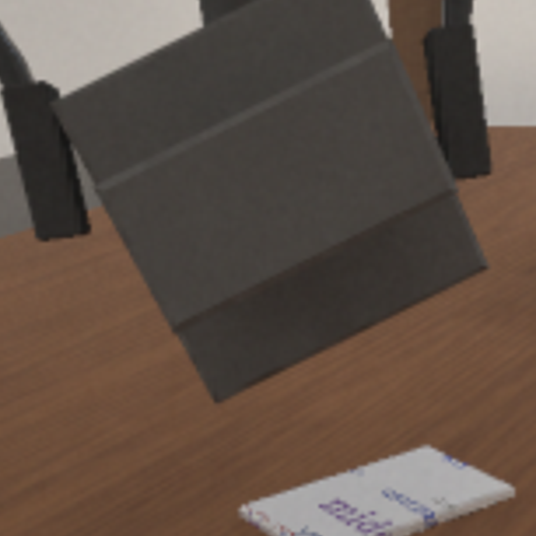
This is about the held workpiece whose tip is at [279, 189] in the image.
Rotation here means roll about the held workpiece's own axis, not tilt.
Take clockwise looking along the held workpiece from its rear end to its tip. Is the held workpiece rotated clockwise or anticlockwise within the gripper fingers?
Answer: Clockwise

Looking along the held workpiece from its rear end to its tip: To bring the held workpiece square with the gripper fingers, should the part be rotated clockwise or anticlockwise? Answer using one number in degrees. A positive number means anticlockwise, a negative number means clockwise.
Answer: 17

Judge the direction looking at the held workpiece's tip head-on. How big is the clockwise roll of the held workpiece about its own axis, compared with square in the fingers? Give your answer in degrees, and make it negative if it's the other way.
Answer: -17
